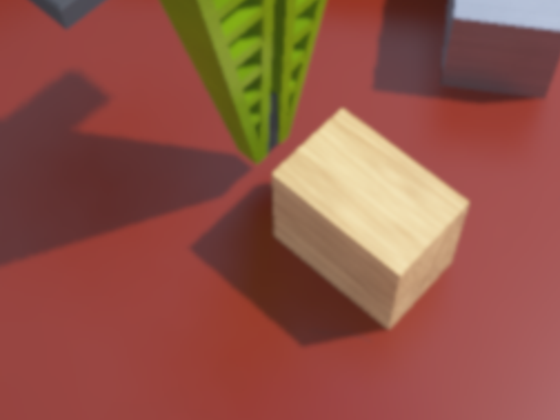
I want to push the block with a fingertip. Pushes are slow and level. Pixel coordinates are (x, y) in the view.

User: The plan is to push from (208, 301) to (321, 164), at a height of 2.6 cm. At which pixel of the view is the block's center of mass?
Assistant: (366, 219)

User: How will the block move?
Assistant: It slides, and turns clockwise by about 40° (seen from above).
